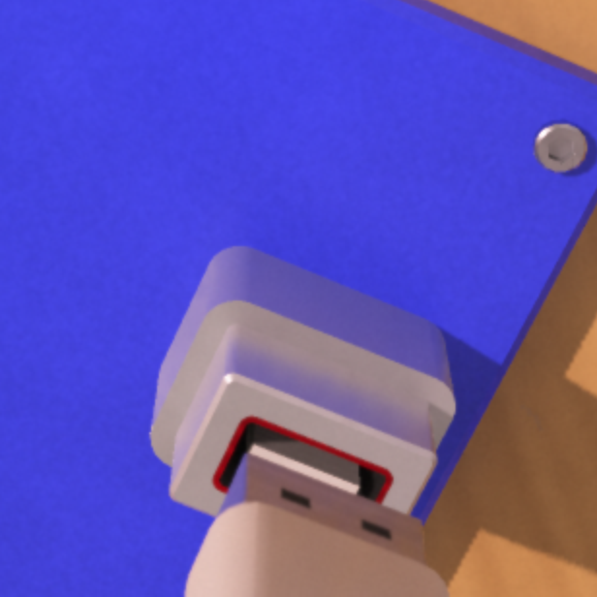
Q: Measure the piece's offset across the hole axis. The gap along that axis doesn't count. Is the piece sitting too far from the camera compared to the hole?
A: No

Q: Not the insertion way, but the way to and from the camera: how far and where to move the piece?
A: 15.0 mm farther from the camera

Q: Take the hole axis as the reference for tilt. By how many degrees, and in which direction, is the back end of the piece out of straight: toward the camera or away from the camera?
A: 5°, toward the camera

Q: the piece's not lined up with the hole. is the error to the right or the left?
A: to the right
